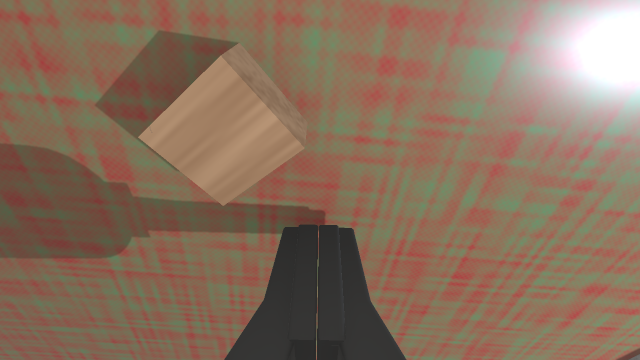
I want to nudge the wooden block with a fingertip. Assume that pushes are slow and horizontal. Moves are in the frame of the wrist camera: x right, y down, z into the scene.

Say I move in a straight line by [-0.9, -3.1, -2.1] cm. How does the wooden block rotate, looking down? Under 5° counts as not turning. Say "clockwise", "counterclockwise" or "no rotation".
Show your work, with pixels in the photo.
The push goes from [318, 238] to [283, 133].
In the photo, it goes mostly up.
The center of mass is at [230, 129].
The push's line passes right of the center of mass.
Pushing up, right of the center of mass, turns it counterclockwise.
Answer: counterclockwise
